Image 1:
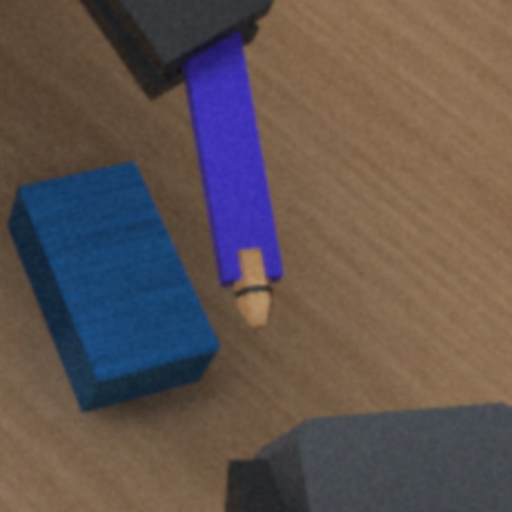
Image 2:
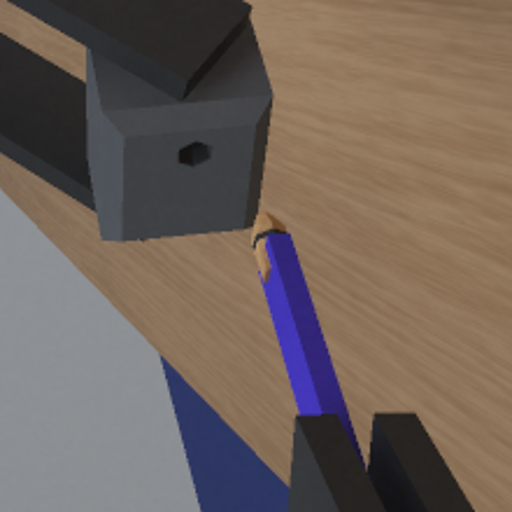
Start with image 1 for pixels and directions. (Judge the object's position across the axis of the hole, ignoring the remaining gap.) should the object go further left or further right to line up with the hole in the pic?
further right
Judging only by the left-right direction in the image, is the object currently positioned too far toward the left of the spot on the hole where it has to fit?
Yes
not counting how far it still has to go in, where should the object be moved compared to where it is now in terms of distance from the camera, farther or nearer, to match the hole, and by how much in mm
nearer, 3.8 mm
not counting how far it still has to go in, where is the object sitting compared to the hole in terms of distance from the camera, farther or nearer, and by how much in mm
farther, 3.8 mm
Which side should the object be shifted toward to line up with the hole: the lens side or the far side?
the lens side
